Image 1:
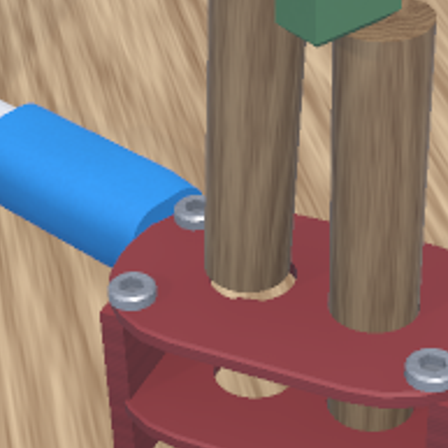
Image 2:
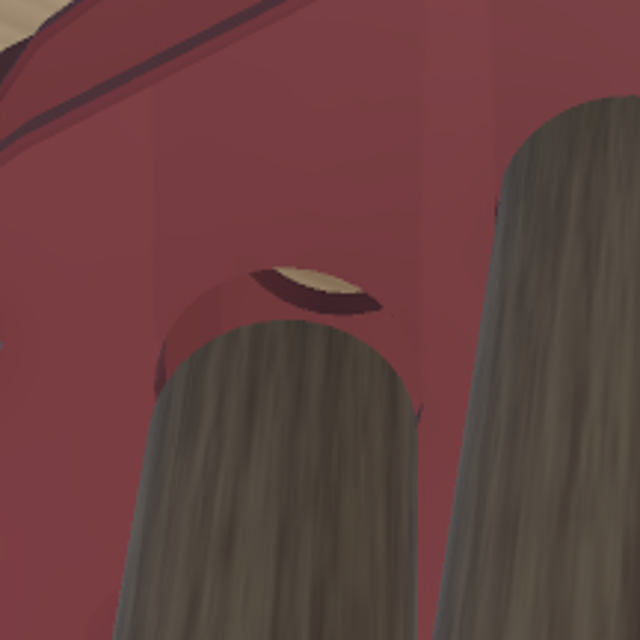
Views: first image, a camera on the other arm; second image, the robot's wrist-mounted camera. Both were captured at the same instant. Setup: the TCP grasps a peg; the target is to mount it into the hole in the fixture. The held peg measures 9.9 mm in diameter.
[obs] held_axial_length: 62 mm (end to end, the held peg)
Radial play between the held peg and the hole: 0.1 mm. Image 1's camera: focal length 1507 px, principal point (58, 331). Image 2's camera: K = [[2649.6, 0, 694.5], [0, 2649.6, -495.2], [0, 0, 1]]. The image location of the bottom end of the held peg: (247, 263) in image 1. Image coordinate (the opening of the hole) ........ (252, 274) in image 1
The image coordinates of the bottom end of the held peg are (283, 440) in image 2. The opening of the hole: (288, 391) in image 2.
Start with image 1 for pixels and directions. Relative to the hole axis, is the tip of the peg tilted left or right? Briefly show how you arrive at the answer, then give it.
Tip at (247, 263)
30 mm back along its center line: (256, 42)
If it were straight, that would be at (240, 29)
The difference has a component of 15.9 px right
At about 9.87 px/mm, that's 15.9 / 9.87 = 1.6 mm
Its rear end leans asin(1.6 / 30) = 3° that way, so its tip points left
Answer: left
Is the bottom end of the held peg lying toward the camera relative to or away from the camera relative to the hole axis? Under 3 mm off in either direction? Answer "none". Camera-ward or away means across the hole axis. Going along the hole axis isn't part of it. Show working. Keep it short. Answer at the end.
Image 1: tip at (247, 263), hole at (252, 274)
Image 2: tip at (283, 440), hole at (288, 391)
Let g be the gap along the axis, d the offset away from image 1's camera, and s the offset to the right in image 1
s ≈ -0.6 mm
In image 1 it looks 1.2 mm out along the axis: 0.8 g + 0.6 d = 1.2
In image 2 it looks 0.3 mm across the axis (right is positive): -0.94 d + 0.35 s = 0.3
Solving: g = 1.9 mm, d = -0.5 mm
Answer: none
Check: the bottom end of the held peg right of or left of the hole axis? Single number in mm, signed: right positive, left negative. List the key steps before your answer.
Tip at (247, 263), hole at (252, 274)
Gap along the axis ≈ 2.0 mm
Pushed straight in, it lands at (247, 277)
Its miss has a component of 5.6 px left
Scale that way ≈ 8.67 px/mm
Offset = 5.6 / 8.67 = 0.6 mm
Answer: -0.6
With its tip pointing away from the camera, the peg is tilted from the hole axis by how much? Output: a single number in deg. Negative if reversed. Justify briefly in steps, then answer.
If it were straight, the peg would be seen about 53° from end-on
It's seen about 48° from end-on
Its rear end leans 53 - 48 = 5° toward the camera, so its tip points away from the camera
Answer: +5
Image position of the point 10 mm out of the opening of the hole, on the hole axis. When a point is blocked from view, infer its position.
(251, 203)
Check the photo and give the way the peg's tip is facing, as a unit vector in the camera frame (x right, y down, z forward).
[0.06, 0.72, 0.69]
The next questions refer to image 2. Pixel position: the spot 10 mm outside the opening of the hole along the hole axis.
(245, 548)
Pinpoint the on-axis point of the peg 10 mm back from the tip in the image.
(269, 608)
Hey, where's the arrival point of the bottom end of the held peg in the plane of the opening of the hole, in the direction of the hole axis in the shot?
(291, 411)
